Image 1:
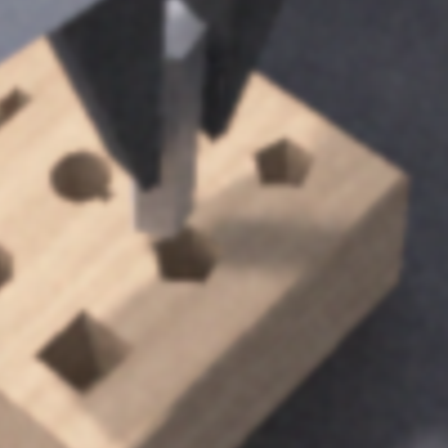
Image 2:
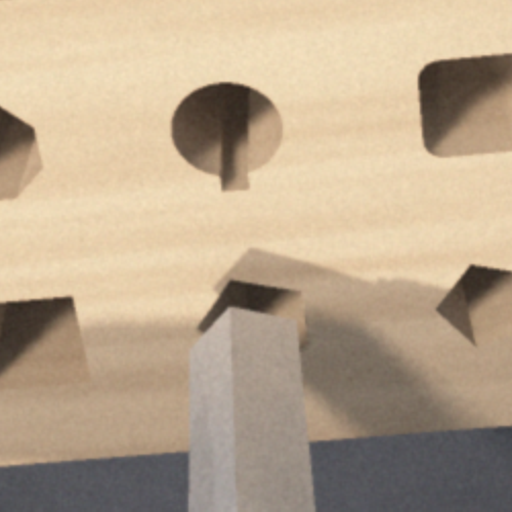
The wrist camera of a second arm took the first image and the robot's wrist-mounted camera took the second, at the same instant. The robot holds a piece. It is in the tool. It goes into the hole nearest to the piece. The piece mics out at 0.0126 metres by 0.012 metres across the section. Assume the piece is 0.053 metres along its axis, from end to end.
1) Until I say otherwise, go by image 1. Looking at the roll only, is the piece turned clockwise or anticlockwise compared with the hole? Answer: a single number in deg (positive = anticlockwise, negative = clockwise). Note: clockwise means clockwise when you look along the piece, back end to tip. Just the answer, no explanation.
-7

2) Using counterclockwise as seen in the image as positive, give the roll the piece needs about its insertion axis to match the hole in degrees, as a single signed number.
7

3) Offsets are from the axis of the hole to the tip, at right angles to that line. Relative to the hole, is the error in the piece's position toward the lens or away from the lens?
Away from the lens

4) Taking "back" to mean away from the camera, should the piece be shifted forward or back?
forward

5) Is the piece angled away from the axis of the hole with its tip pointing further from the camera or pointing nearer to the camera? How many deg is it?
further, 1 degree
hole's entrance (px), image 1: (186, 255)
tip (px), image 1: (159, 212)
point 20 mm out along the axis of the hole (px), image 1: (181, 196)
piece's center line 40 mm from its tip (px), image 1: (164, 80)
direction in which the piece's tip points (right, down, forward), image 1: [-0.05, 0.48, 0.88]
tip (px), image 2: (248, 347)
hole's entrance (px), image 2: (256, 324)
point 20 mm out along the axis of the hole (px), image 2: (255, 477)
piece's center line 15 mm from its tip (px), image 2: (255, 476)
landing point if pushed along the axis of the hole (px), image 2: (249, 285)
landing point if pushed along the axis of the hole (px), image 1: (162, 238)

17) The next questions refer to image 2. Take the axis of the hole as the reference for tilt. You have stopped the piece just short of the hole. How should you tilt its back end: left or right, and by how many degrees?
Left, 3°

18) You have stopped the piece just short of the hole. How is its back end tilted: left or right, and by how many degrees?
Right, 3°
